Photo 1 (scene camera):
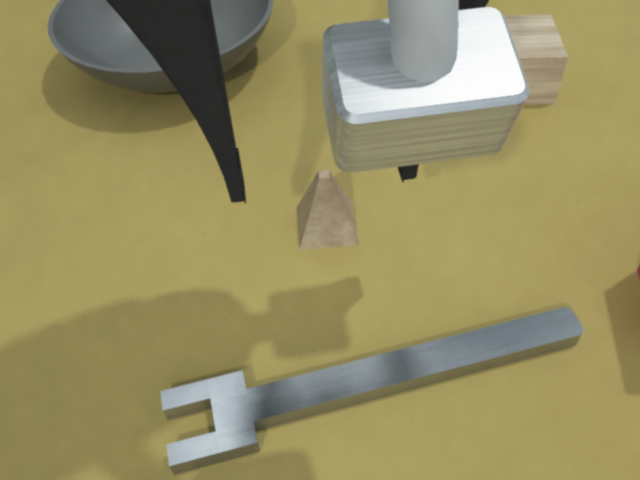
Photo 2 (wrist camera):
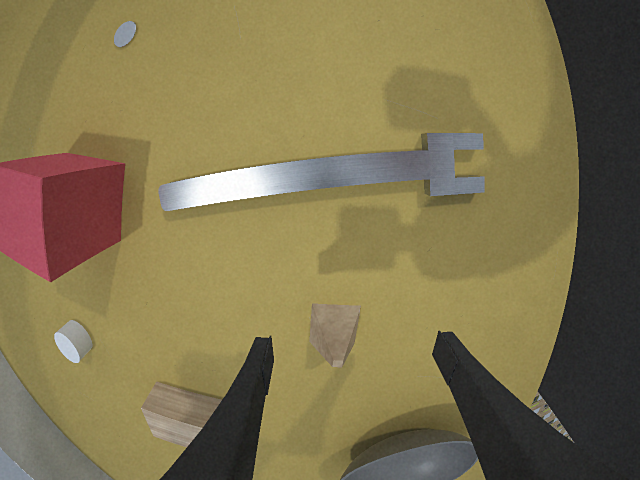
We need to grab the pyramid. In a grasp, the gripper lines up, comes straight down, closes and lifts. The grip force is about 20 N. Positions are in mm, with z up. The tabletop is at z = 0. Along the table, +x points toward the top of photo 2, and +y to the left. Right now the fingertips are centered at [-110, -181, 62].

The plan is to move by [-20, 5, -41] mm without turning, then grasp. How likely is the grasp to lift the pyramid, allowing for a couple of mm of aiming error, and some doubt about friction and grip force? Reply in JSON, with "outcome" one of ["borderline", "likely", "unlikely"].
{"outcome": "borderline"}

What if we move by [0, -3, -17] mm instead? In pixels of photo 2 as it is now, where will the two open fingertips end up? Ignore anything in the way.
[285, 322] and [428, 318]

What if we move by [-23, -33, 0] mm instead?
[357, 388] and [485, 371]
